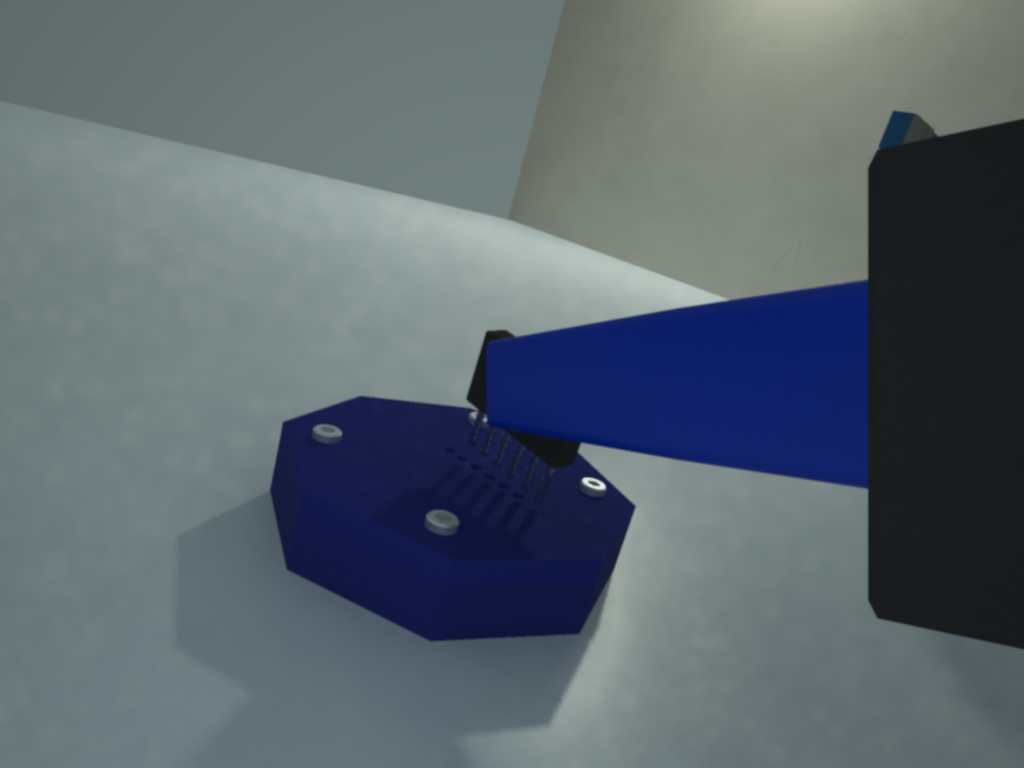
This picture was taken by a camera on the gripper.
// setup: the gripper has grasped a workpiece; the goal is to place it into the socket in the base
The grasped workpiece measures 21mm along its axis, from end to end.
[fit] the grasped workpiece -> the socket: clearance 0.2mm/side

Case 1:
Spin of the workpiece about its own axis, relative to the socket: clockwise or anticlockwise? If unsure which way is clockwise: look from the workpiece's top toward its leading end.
Clockwise

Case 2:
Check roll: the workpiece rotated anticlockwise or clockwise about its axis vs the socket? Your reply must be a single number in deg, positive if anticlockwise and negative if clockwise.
-2

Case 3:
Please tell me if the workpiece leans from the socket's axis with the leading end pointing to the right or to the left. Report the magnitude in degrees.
Left, 2°

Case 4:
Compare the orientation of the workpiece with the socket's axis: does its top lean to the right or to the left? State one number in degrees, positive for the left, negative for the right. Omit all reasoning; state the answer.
-2

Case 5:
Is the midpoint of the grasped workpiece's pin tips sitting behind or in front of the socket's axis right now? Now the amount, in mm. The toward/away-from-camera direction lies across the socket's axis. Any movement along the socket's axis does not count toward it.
In front, 2 mm

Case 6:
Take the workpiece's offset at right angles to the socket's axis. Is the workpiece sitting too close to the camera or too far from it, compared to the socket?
Too close

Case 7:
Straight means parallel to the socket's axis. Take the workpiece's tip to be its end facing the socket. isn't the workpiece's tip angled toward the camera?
no

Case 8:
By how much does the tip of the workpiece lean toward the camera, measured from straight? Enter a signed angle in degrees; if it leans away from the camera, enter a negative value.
-6°
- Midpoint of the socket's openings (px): (482, 471)
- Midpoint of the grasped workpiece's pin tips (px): (503, 471)
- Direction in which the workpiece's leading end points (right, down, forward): [-0.28, 0.88, 0.37]
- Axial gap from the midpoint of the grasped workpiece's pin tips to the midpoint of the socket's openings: 2 mm
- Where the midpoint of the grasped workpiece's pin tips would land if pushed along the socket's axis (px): (500, 482)
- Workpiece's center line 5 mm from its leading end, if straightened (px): (511, 444)
